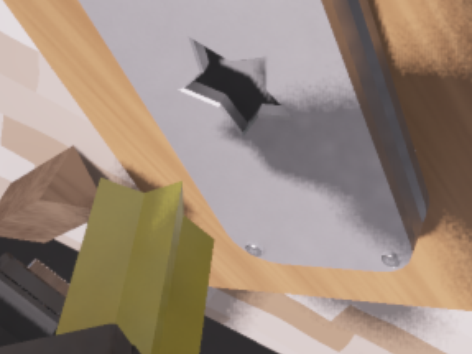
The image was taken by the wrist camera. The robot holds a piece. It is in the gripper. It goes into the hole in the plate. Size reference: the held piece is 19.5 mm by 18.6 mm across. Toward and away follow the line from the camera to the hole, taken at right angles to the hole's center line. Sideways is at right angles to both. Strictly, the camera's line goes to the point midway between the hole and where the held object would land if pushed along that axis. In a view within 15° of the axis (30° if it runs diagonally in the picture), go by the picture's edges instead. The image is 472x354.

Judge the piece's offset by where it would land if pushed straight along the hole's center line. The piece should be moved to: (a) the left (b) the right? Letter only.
b
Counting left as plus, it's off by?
2.1 mm
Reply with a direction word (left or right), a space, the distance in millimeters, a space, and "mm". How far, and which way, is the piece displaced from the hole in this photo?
left 2.1 mm
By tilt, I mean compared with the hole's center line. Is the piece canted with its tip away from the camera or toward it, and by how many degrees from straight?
Tip away from the camera, 20°
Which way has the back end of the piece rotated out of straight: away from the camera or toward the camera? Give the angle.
Toward the camera, 20°
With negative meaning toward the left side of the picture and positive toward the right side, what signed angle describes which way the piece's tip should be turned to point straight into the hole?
+10°
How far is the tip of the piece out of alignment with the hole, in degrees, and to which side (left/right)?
10 degrees, left
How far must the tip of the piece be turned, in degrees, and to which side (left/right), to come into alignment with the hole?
10 degrees, right
